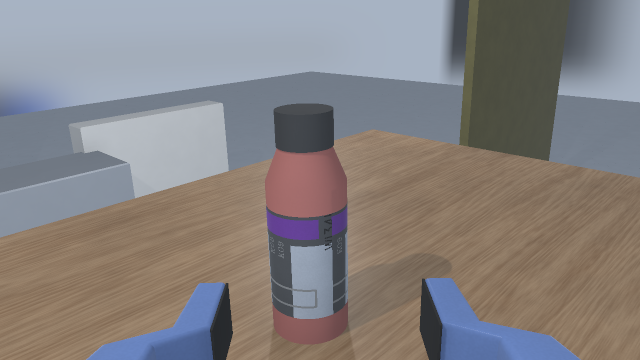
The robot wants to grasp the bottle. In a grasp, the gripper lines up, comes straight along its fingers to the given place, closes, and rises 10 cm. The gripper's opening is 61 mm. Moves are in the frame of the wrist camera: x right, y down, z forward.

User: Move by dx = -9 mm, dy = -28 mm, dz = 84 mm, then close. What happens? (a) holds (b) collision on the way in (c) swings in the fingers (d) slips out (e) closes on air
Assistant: a
